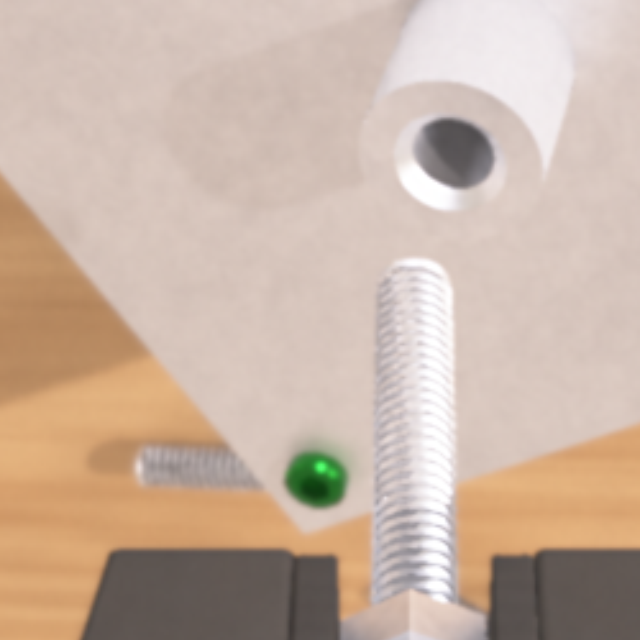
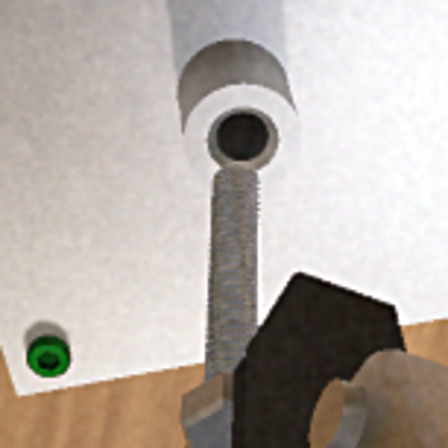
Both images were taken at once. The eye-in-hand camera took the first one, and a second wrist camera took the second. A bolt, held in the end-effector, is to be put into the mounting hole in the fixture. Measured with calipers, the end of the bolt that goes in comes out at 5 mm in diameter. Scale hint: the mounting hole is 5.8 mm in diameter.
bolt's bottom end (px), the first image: (413, 286)
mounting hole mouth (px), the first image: (450, 162)
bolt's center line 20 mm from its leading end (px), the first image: (414, 502)
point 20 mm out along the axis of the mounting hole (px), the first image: (384, 348)
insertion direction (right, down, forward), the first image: [0.17, -0.71, 0.69]
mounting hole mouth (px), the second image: (243, 140)
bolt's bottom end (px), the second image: (236, 181)
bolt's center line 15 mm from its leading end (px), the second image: (234, 281)
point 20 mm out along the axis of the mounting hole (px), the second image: (260, 228)
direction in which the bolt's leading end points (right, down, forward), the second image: [-0.04, -0.73, 0.69]
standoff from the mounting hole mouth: 11.5 mm
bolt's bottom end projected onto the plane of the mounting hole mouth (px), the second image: (227, 134)
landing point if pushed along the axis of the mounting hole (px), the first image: (449, 184)
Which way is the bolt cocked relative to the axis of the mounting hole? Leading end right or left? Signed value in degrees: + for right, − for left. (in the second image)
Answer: 7
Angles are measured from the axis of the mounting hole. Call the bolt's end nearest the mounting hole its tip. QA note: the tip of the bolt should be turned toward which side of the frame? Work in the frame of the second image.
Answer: Left
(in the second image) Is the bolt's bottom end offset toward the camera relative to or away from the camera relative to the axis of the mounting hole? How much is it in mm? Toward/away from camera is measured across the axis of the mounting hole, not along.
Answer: toward, 1.0 mm
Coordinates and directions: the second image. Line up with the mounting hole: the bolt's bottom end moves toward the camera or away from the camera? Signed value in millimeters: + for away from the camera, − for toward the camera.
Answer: 1.0
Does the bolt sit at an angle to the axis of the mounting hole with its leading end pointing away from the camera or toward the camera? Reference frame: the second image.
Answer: toward
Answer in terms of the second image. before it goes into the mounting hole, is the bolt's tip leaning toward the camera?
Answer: yes
